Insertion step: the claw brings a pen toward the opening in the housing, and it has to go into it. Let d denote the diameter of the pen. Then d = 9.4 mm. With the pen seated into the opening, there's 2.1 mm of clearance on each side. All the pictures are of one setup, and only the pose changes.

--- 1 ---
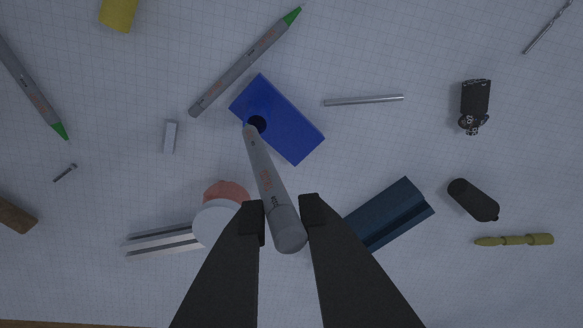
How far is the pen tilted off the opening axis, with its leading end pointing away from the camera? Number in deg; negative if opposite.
+4.4
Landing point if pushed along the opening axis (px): x=246, y=122
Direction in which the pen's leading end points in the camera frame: [-0.26, -0.39, 0.88]
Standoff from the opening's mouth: 4 mm

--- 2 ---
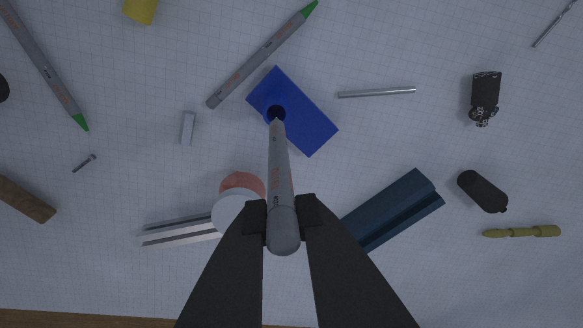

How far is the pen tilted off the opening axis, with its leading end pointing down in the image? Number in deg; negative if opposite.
0.0
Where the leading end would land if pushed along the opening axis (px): x=276, y=114
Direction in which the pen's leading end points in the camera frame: [-0.08, -0.43, 0.90]

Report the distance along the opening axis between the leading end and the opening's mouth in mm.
Can't tell exactly from nearly end-on: probably 6 to 27 mm. A look from the side would help.

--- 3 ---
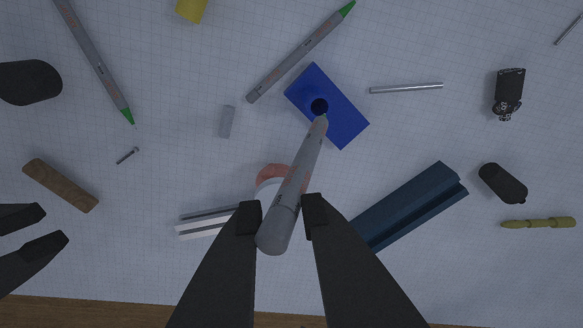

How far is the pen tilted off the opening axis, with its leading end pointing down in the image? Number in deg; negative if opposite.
-1.6
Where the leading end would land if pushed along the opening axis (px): x=318, y=104
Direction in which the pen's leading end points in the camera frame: [0.20, -0.44, 0.87]

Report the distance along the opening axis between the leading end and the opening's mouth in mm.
Can't tell exactly at this size: probably 24 to 46 mm. A closer look would settle it.

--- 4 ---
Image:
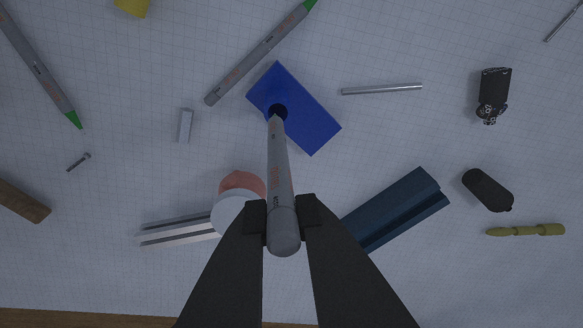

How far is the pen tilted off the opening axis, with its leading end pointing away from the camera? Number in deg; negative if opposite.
+0.3
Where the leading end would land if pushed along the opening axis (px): x=274, y=113
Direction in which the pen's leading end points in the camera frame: [-0.09, -0.45, 0.89]
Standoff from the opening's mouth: 1 mm

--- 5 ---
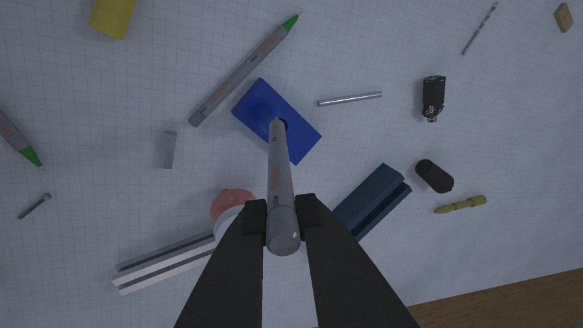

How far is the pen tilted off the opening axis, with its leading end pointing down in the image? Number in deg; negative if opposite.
-0.5
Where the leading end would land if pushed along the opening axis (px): x=273, y=115
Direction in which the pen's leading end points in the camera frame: [-0.08, -0.43, 0.90]
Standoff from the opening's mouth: 7 mm

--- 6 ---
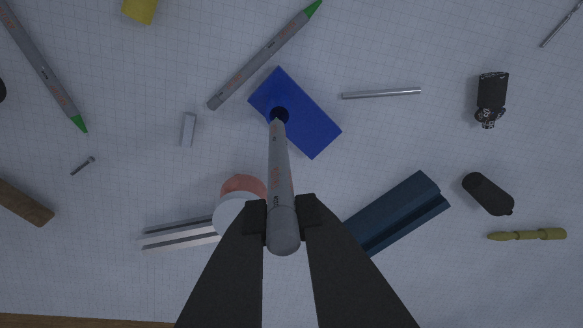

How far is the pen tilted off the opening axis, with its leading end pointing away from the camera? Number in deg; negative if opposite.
0.0
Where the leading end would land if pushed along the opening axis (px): x=276, y=116
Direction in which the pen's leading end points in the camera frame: [-0.08, -0.43, 0.90]

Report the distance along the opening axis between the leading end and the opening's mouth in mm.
Can't tell exactly at this size: probably 1 to 21 mm. A closer look would settle it.

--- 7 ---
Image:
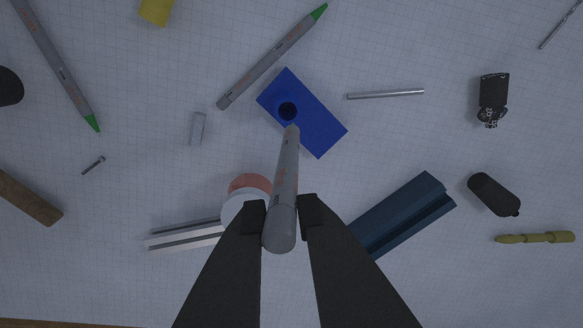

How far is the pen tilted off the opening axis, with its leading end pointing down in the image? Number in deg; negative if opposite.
-1.1
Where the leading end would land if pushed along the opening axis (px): x=292, y=120
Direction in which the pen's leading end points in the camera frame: [0.02, -0.39, 0.92]

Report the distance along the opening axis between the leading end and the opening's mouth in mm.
Can't tell exactly from nearly end-on: probably 8 to 29 mm. A look from the side would help.

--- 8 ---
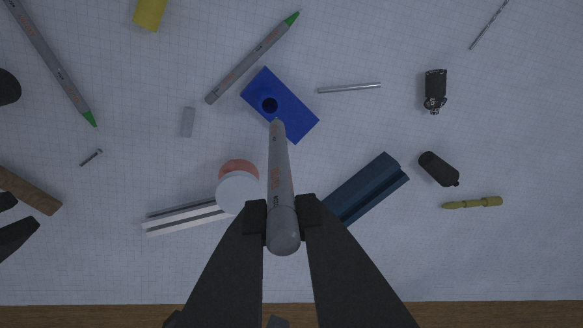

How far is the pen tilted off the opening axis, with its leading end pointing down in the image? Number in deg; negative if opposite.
-0.7
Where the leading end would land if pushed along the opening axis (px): x=268, y=101
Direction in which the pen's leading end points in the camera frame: [-0.08, -0.43, 0.90]

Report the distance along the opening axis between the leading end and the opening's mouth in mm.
Can't tell exactly from nearly end-on: probably 50 to 76 mm. A look from the side would help.
